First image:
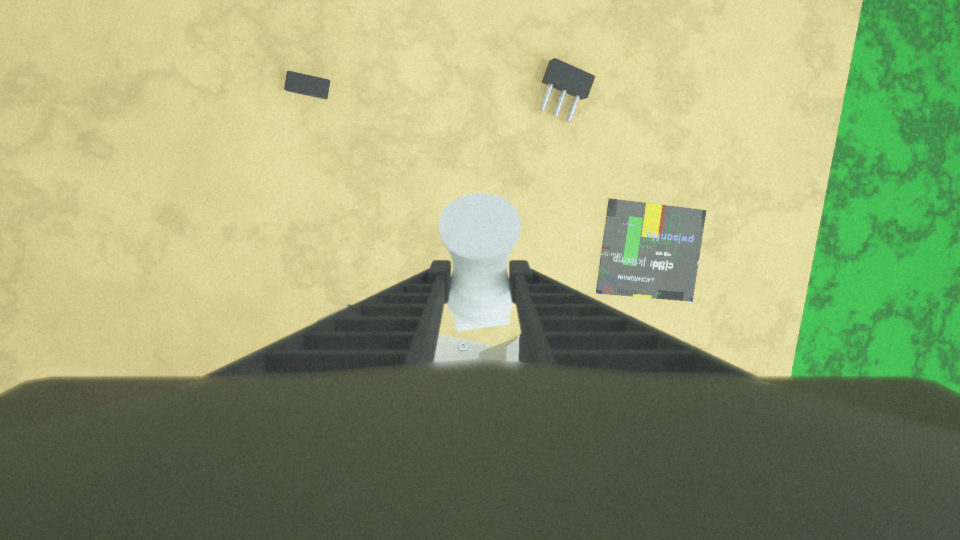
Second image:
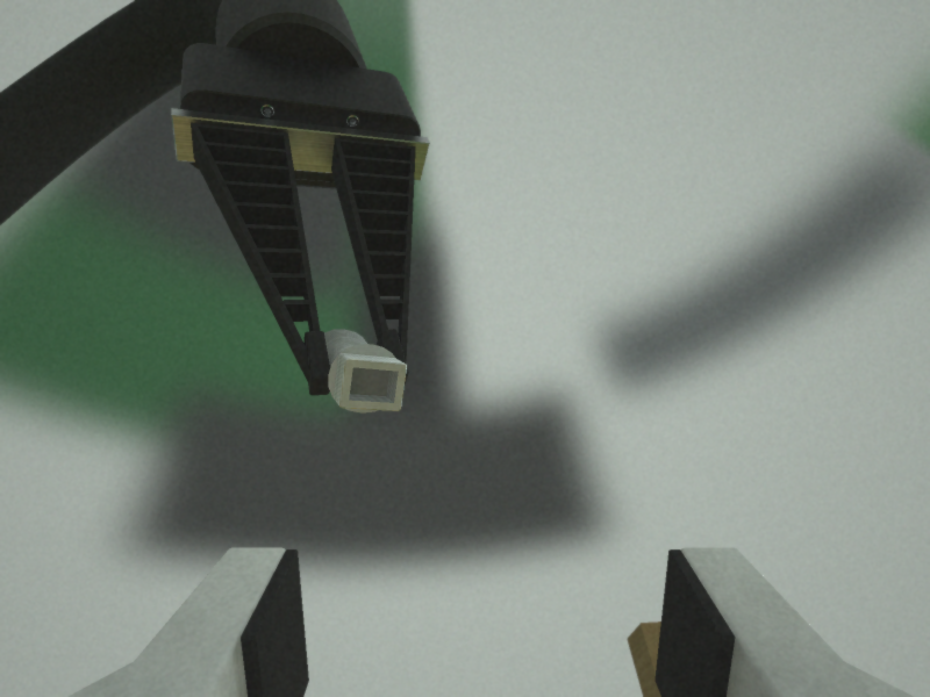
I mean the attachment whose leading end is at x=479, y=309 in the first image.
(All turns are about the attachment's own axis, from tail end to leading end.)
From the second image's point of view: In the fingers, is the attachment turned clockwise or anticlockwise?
Clockwise
